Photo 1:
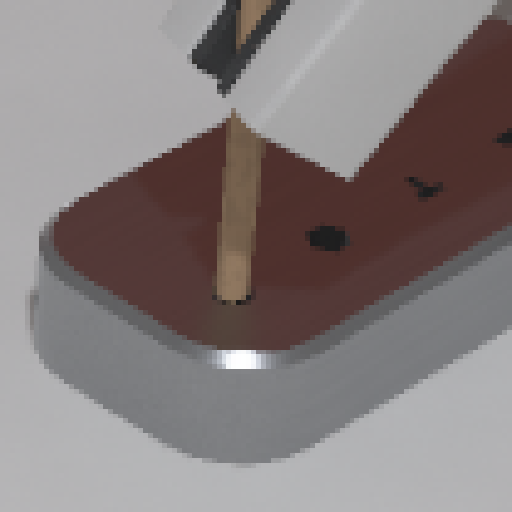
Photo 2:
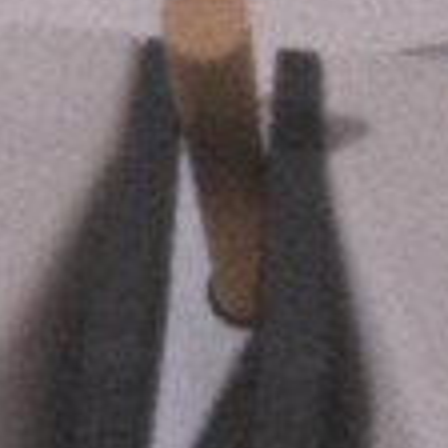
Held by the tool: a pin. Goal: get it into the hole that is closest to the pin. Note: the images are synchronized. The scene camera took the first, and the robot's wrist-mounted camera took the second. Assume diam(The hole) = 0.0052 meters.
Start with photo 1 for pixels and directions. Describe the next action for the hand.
It's lined up and straight, so guide it straight in.
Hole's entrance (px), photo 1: (232, 292)
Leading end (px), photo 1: (231, 291)
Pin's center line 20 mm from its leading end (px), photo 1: (245, 147)
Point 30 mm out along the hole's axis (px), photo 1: (254, 74)
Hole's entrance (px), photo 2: (246, 289)
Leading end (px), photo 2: (247, 286)
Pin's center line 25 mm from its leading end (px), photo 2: (230, 180)
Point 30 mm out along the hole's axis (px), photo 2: (221, 159)
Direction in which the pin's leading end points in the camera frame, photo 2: [0.05, 0.39, 0.92]
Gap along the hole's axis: 0.02 cm
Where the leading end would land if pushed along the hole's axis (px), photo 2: (247, 286)
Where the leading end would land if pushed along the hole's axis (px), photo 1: (231, 292)
